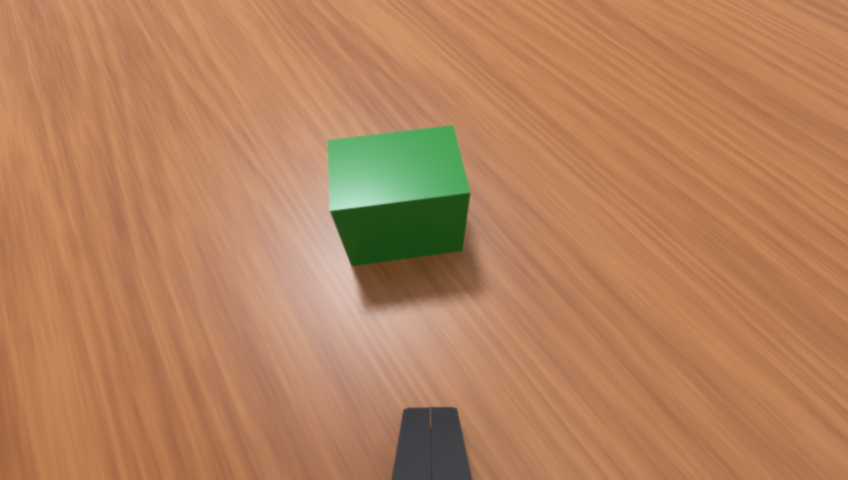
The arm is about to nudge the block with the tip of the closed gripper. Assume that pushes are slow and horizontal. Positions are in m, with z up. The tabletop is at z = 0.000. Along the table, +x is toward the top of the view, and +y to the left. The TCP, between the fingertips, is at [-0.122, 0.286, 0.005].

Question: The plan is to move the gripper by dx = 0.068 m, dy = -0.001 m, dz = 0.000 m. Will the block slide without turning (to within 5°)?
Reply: No
